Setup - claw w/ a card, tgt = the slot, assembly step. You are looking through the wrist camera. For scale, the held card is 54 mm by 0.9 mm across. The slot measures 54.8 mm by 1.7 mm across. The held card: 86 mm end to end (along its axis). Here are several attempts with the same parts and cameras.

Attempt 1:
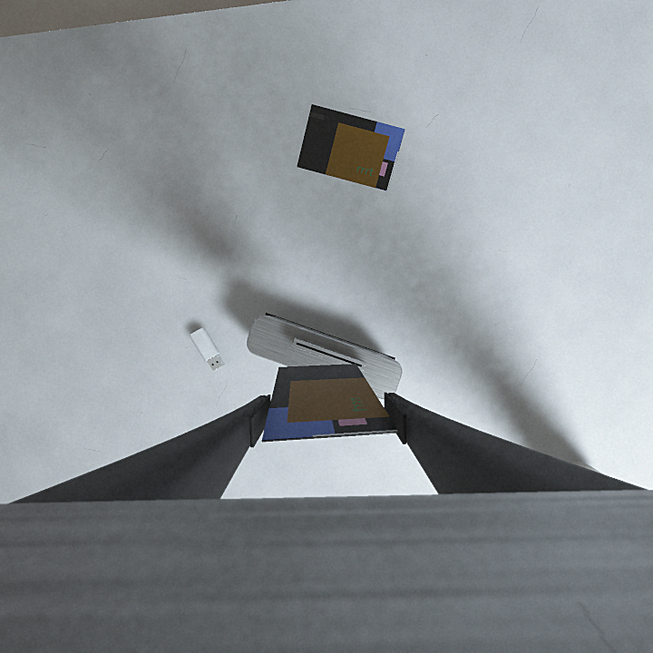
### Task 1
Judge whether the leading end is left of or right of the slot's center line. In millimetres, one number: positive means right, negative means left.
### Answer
-8.1
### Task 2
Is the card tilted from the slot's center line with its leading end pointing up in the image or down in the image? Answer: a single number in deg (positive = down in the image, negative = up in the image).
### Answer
-10
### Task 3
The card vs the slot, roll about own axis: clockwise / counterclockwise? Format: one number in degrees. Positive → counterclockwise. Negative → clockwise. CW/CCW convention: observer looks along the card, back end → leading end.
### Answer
20
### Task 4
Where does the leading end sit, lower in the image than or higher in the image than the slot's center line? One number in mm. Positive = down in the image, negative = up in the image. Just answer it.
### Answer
4.9
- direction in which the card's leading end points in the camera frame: [-0.09, -0.18, 0.98]

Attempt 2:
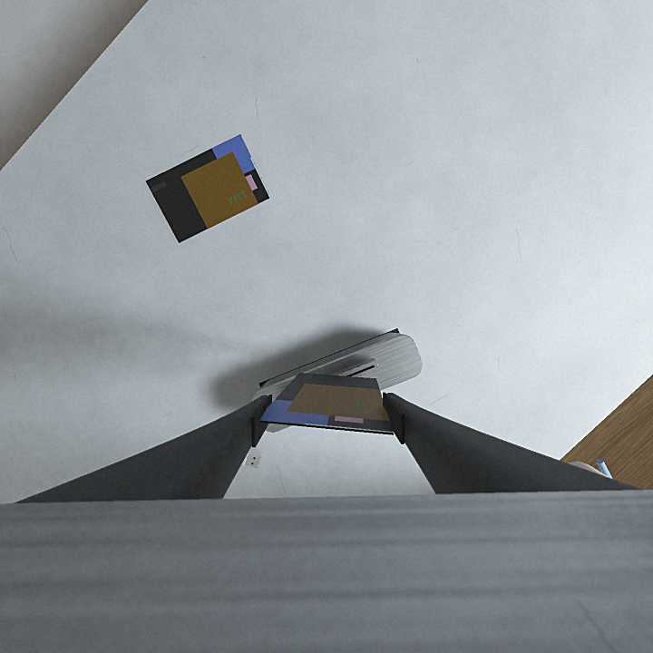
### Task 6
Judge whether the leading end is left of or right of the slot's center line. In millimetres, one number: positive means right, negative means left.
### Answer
-1.0
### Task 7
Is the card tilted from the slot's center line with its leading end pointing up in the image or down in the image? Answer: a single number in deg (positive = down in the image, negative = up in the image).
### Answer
-2
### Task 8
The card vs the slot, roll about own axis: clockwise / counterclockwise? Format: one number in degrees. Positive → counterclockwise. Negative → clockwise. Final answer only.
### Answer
-25
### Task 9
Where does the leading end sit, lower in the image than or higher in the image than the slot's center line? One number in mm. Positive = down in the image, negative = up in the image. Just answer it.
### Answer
-3.5
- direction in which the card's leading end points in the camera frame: [0.10, -0.05, 0.99]

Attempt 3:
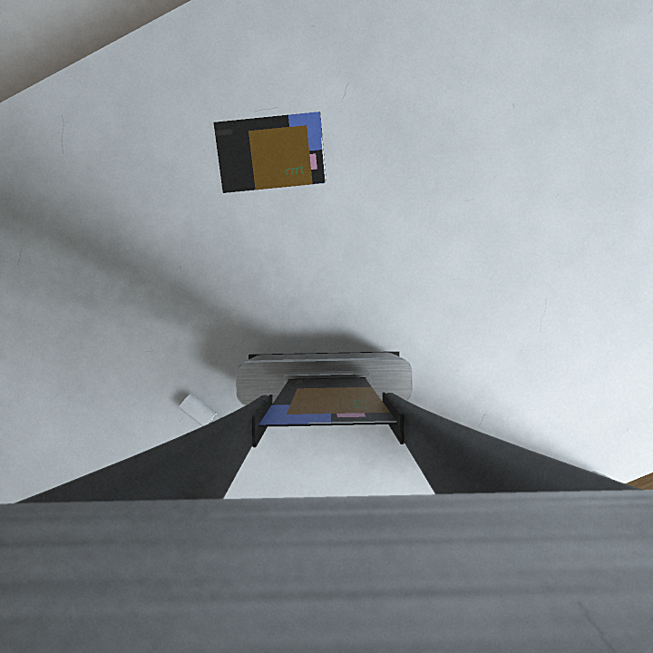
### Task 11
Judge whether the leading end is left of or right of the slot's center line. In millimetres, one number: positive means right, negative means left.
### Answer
0.0
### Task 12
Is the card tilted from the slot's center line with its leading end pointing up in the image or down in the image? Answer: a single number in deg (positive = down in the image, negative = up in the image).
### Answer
0
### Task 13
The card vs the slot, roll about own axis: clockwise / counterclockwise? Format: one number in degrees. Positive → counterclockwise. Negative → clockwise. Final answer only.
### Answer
0
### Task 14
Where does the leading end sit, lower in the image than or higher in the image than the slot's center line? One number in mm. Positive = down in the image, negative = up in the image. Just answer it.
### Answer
0.0
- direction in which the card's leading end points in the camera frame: [0.00, -0.01, 1.00]

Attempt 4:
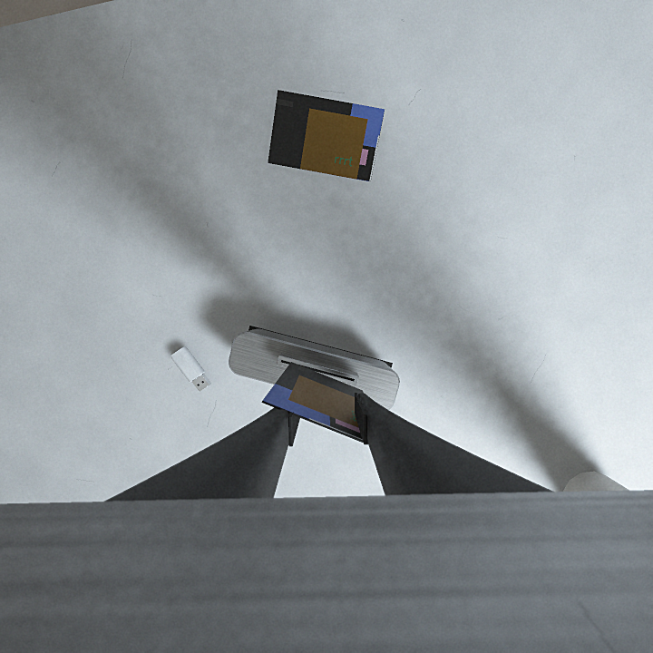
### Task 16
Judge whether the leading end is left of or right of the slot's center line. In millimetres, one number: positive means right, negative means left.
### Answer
6.6
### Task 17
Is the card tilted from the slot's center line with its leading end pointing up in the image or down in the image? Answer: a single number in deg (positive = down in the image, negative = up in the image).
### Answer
0
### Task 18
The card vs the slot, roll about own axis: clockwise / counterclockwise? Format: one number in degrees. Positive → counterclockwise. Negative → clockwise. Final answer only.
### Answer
-7
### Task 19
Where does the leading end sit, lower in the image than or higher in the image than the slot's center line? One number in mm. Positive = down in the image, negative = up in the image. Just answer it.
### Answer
2.9
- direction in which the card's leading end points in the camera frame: [0.00, -0.05, 1.00]

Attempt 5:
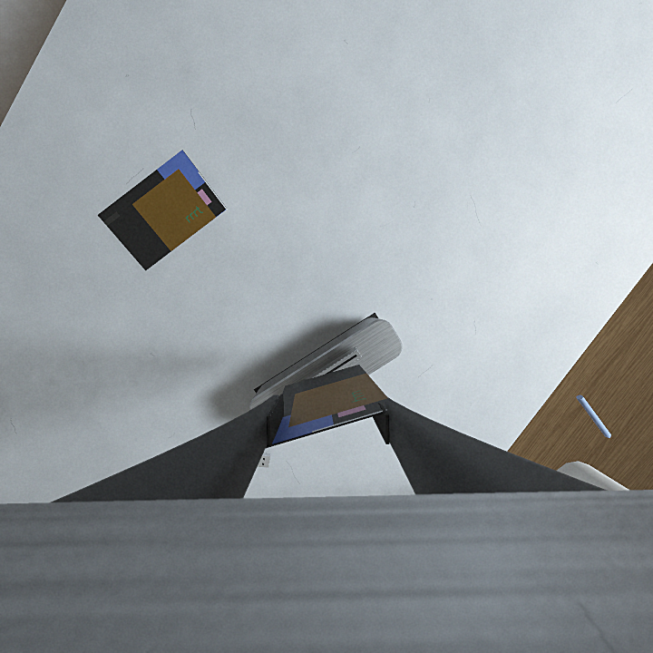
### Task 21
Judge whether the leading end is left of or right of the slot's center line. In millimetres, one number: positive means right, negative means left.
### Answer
-2.9
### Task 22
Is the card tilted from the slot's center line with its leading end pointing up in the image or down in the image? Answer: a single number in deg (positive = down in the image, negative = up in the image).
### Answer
1
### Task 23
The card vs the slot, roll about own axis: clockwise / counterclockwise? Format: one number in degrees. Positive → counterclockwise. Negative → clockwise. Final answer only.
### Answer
-17
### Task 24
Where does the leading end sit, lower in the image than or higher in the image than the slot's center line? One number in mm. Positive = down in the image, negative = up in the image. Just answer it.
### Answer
-2.7
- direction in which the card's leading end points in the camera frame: [-0.05, -0.06, 1.00]

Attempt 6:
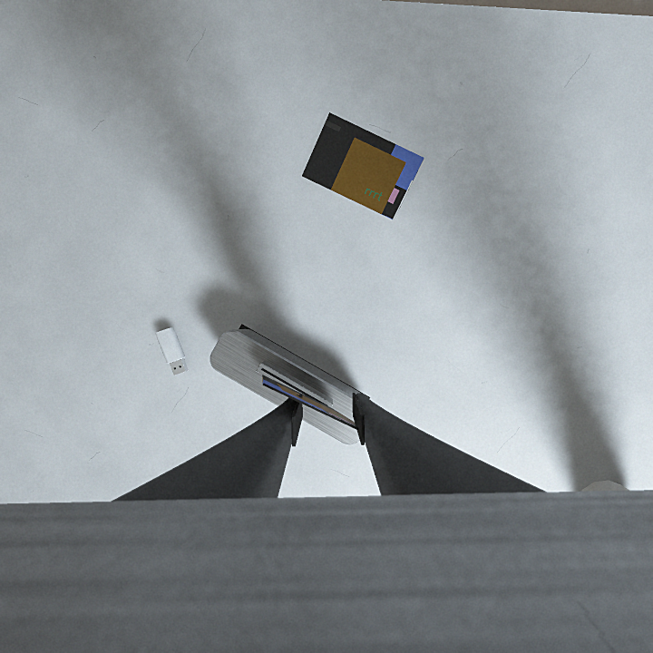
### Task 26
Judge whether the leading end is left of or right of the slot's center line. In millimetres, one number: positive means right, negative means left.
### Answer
2.7
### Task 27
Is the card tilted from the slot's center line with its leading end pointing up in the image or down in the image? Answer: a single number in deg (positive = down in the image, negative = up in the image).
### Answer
8
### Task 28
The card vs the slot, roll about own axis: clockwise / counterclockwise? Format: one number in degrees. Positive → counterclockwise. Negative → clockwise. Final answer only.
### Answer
3
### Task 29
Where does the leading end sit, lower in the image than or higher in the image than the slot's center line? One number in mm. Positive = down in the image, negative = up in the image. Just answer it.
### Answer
1.6
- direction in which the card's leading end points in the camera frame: [-0.23, 0.13, 0.96]

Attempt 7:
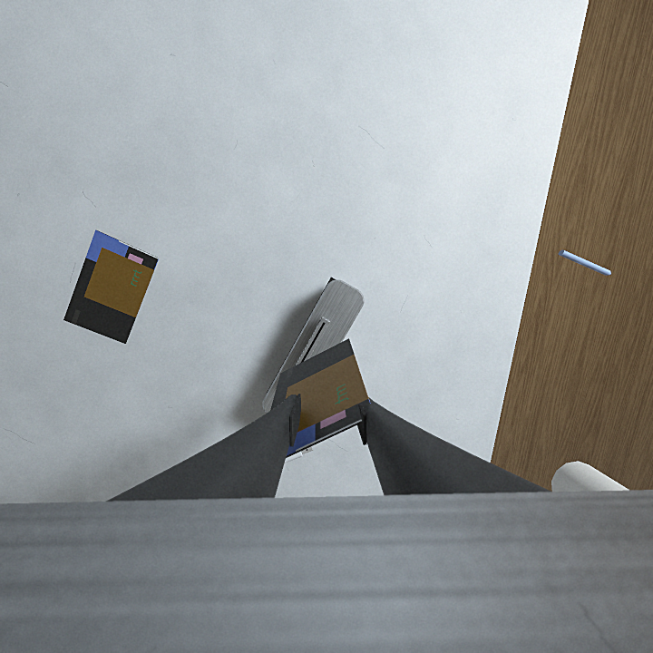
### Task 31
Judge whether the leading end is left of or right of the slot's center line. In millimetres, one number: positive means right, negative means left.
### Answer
6.4
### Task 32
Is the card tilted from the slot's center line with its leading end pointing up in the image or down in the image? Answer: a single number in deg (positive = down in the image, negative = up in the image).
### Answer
-11
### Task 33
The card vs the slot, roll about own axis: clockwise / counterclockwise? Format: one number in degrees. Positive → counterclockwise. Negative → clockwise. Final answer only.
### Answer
-32
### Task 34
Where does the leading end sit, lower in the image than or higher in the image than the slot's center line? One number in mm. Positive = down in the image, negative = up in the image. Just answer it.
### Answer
-3.5
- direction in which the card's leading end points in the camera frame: [-0.03, -0.30, 0.95]

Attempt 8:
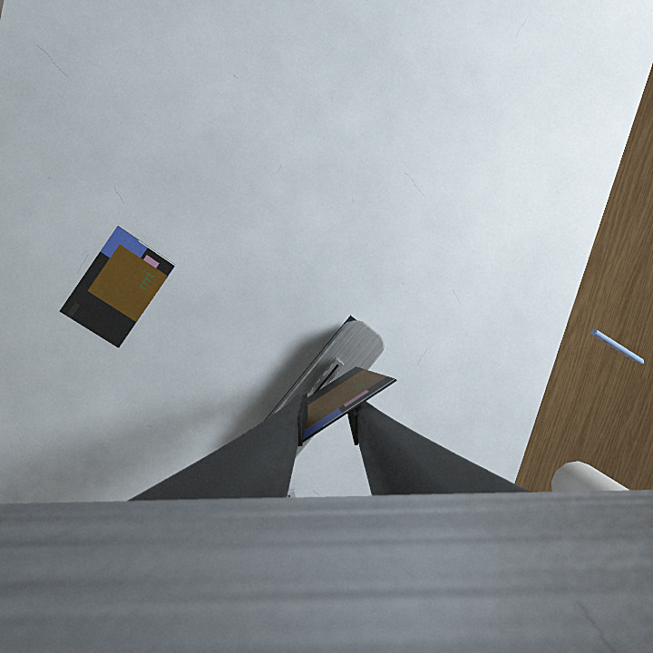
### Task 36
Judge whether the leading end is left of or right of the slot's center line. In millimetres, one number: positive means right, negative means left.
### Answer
7.2
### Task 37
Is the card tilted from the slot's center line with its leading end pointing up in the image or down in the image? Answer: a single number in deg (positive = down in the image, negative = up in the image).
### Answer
6
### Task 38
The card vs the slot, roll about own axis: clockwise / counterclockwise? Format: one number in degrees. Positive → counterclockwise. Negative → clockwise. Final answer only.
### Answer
-19
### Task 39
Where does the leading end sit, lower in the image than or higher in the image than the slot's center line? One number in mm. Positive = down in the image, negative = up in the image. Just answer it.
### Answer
-6.0
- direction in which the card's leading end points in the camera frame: [-0.08, 0.09, 0.99]
